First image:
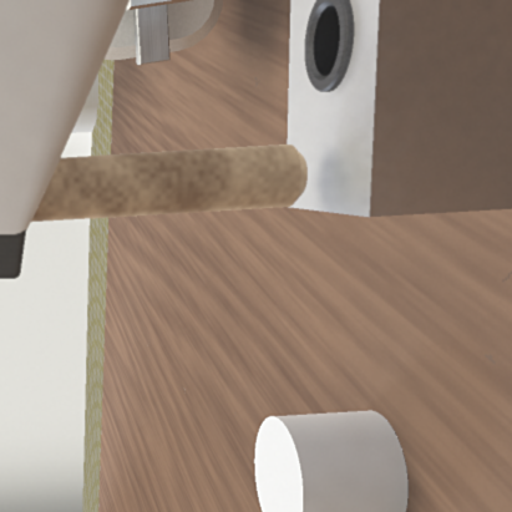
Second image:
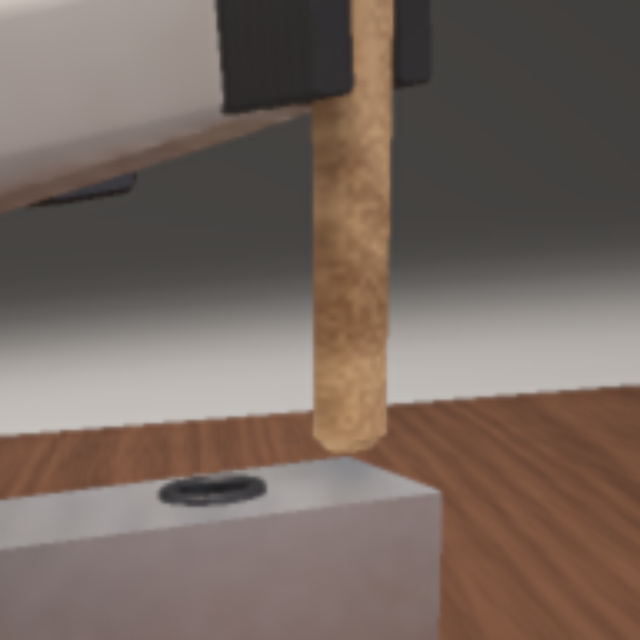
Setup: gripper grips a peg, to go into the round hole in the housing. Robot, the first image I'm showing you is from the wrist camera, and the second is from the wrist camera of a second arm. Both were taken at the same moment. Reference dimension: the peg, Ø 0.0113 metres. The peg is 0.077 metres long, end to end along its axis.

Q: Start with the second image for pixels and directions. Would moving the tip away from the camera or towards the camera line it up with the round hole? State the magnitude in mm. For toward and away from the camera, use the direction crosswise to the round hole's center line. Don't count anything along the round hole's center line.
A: 7 mm towards
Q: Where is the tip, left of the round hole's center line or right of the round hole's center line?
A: right
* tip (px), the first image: (299, 175)
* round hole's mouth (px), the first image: (323, 41)
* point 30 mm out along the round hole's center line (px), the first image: (155, 50)
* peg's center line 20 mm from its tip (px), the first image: (191, 181)
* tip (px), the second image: (349, 447)
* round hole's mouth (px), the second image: (212, 485)
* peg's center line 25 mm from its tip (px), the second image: (350, 284)
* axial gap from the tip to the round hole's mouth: 3 mm
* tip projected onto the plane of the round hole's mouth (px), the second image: (349, 468)
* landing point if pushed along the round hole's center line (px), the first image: (318, 174)
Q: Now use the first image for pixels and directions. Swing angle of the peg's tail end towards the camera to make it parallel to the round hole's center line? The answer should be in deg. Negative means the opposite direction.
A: 1
